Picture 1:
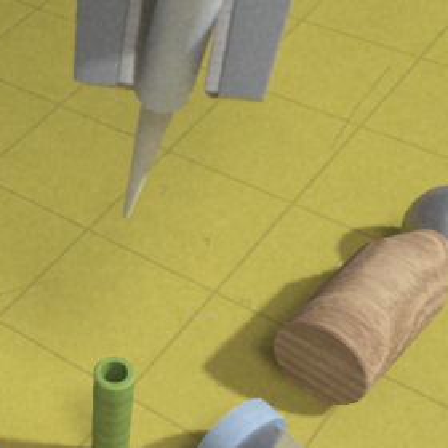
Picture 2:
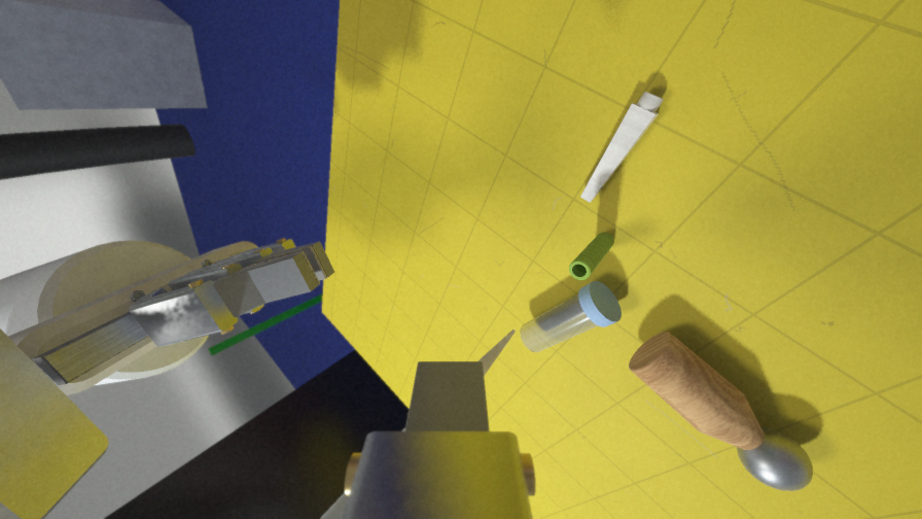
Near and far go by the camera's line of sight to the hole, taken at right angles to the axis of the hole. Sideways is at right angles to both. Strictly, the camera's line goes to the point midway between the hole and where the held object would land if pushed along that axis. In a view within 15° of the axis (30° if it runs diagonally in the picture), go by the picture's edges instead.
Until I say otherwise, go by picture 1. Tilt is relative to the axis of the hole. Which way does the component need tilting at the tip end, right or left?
Right

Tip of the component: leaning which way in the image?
Left

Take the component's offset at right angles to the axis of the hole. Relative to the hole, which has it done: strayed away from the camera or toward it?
toward

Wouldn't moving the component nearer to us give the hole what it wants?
No

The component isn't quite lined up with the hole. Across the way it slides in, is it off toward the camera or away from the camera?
toward

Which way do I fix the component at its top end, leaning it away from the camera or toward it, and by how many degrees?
Away from the camera, 5°

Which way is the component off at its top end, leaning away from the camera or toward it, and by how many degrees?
Toward the camera, 5°

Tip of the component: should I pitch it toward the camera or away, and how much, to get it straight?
Toward, 5°
